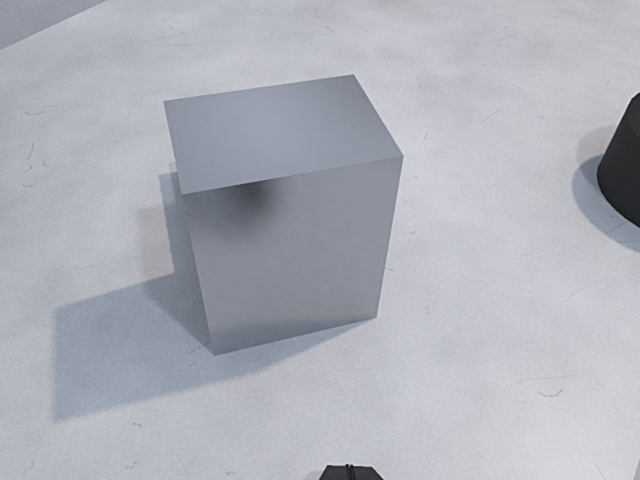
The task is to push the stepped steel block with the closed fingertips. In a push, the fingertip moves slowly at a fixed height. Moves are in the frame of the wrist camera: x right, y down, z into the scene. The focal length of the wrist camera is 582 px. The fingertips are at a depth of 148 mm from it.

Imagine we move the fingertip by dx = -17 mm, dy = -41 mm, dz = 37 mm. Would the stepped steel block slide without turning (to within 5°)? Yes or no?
Yes

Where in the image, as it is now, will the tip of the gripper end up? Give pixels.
[290, 300]

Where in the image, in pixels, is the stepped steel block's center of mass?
[274, 213]
